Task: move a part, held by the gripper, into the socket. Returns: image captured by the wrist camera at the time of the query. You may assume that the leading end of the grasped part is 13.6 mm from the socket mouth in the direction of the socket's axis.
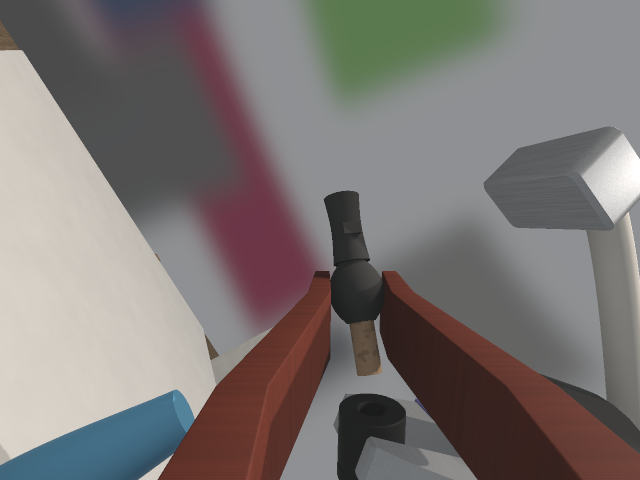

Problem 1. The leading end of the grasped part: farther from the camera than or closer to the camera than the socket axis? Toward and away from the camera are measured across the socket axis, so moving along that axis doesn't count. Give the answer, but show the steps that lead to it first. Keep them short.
Leading end at (369, 374), socket at (372, 408)
Gap along the axis ≈ 13.6 mm
Pushed straight in, it lands at (368, 414)
Its miss has a component of 6.8 px closer to the camera
Scale that way ≈ 1.53 px/mm
Offset = 6.8 / 1.53 = 4.4 mm
So: closer
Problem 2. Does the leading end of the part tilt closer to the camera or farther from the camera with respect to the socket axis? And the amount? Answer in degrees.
17 deg closer
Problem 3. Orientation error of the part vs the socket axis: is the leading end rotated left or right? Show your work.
Leading end at (369, 374)
50 mm back along its center line: (346, 226)
If it were straight, that would be at (375, 219)
The difference has a component of 30.8 px left
At about 3.01 px/mm, that's 30.8 / 3.01 = 10.2 mm
Its back end leans asin(10.2 / 50) = 12° that way, so its leading end points right
So: right
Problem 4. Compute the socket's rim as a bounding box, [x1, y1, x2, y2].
[358, 401, 386, 415]
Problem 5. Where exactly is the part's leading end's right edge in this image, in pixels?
(381, 372)
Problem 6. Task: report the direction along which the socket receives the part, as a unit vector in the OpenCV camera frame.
[-0.02, 1.00, 0.07]
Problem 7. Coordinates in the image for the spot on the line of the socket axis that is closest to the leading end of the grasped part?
(373, 368)
